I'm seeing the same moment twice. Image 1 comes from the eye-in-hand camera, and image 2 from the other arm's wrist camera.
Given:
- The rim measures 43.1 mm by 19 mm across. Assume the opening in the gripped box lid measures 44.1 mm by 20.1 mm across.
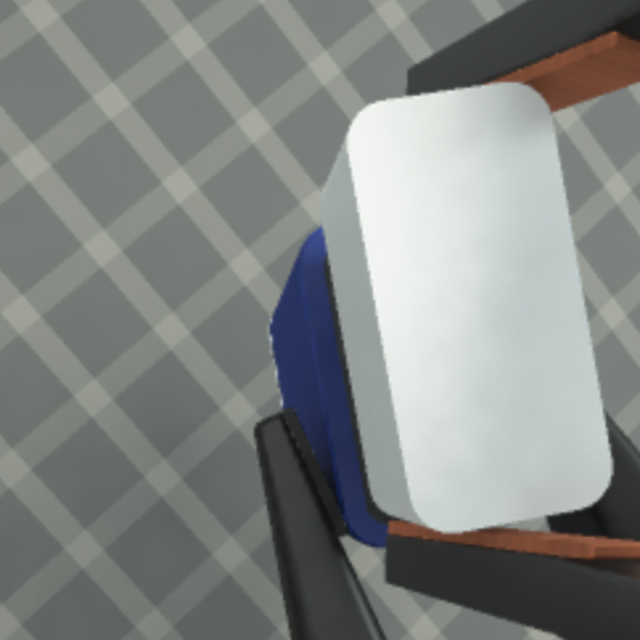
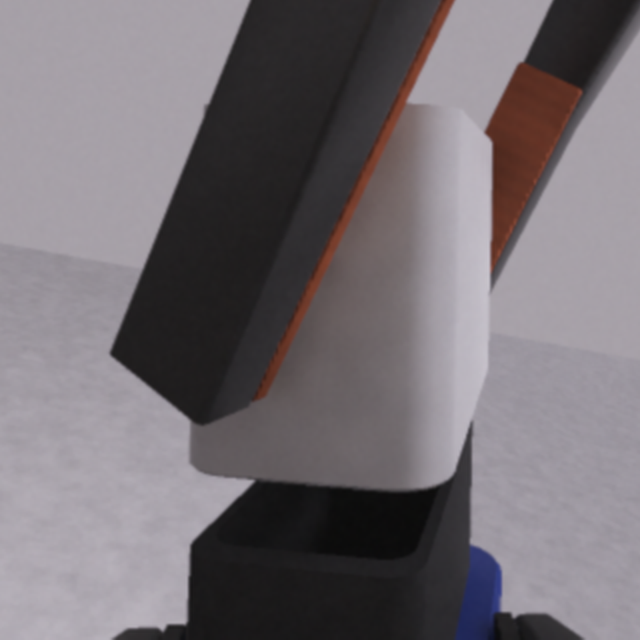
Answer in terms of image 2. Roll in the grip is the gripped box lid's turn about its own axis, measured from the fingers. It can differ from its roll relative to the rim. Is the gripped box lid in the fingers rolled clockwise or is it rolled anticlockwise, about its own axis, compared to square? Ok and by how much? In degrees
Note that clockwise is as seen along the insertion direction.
Anticlockwise, 13°
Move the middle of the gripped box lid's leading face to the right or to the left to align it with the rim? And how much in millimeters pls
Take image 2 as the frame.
Left, 1 mm
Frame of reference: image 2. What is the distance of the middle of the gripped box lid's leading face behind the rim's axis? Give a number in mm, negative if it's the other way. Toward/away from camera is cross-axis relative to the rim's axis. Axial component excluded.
4
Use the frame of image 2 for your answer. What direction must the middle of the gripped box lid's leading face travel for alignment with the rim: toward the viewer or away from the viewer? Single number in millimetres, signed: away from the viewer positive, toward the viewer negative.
-4
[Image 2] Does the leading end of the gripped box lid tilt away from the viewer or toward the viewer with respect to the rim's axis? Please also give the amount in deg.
0°
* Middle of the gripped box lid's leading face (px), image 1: [427, 336]
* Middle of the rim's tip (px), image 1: [426, 368]
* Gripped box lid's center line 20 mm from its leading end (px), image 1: [460, 318]
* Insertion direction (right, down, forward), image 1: [-0.09, 0.00, 1.00]
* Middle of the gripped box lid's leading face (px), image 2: [371, 403]
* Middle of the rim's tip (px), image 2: [364, 467]
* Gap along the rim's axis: 5 mm
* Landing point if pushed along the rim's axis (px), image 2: [369, 454]
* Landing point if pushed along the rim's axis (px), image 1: [419, 341]
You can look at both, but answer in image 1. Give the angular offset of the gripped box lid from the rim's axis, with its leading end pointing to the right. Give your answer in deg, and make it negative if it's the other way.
0
